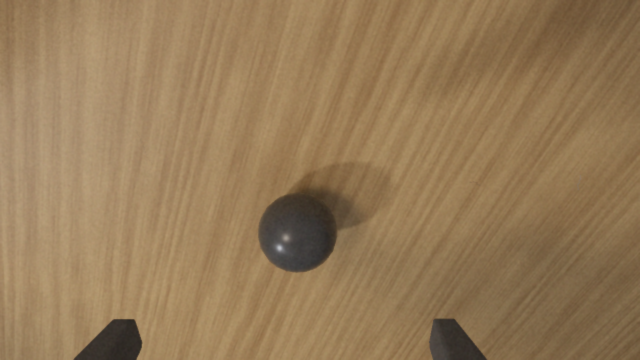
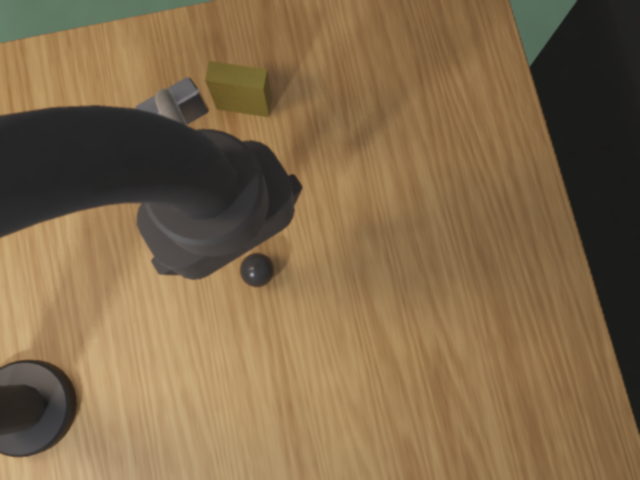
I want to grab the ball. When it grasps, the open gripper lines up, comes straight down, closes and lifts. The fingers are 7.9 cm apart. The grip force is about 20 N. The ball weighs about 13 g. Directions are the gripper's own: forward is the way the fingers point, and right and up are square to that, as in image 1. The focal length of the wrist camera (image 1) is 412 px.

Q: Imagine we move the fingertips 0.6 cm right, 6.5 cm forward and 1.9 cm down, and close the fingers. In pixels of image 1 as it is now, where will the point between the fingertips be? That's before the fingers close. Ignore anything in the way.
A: (311, 237)

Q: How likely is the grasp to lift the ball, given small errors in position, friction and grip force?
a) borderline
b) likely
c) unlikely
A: b

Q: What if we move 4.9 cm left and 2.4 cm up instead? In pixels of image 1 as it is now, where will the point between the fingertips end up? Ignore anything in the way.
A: (76, 264)

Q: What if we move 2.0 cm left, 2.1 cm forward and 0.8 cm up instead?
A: (223, 257)

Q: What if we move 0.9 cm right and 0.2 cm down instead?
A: (317, 335)

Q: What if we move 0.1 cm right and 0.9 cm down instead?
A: (289, 353)
